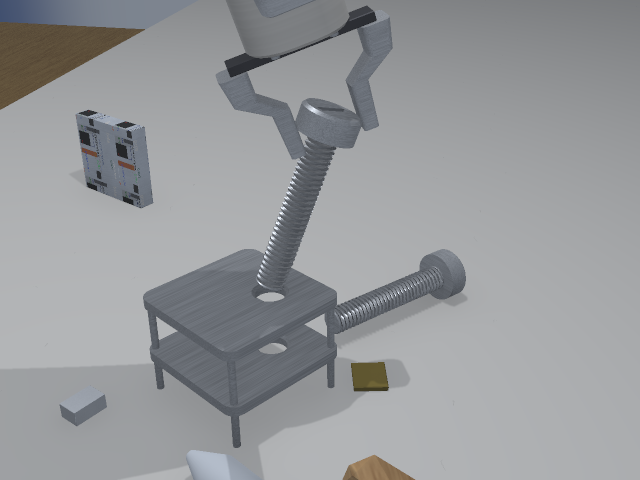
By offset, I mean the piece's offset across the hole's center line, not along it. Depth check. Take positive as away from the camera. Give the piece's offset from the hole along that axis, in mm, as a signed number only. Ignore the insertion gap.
+2.1

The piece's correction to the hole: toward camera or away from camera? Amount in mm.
Toward camera, 2.1 mm.

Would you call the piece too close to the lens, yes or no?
No

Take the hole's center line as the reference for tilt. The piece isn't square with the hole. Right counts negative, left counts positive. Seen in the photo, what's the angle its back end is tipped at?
-20°

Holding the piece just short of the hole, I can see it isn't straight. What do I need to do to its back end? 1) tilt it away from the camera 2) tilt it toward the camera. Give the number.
2
